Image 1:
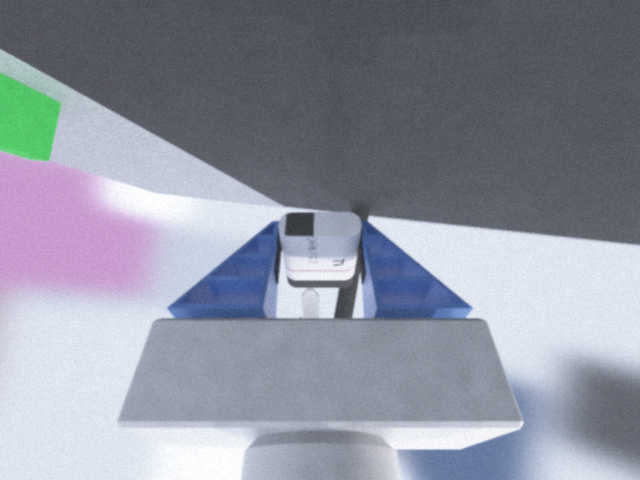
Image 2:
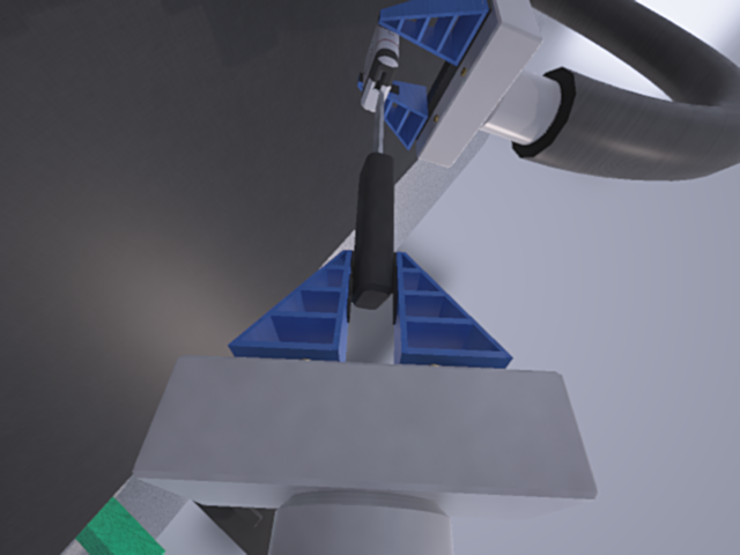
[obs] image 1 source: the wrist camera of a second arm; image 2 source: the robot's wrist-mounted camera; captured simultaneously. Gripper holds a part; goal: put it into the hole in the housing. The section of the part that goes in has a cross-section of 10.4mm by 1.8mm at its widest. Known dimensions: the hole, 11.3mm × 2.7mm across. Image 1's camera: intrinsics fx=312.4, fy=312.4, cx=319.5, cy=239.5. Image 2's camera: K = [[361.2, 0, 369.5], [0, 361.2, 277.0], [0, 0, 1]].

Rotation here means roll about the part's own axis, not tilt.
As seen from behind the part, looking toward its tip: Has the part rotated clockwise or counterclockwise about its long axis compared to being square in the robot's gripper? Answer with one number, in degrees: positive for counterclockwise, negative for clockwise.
-17
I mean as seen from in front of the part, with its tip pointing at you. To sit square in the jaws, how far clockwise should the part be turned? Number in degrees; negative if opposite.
17
